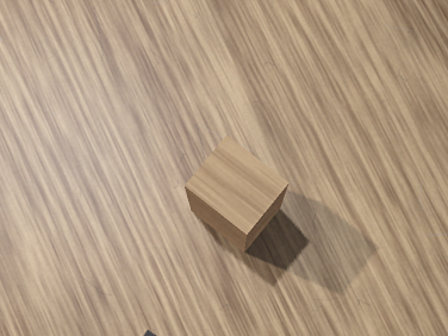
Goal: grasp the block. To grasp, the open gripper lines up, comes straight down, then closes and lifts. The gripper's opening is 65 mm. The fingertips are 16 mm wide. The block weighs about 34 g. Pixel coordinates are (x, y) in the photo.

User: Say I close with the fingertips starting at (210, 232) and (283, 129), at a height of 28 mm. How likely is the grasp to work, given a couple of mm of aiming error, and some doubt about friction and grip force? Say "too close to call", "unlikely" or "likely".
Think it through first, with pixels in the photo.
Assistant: Way in: clear.
The fingers overlap it by 20 mm from their tips.
Width at the pads: 31 mm
Once gripped, the pads press on it head-on.
Weight: about 34 g
Center of mass: (236, 197), 1 mm horizontally from the middle of where it's gripped
The pads can hold that.
Answer: likely
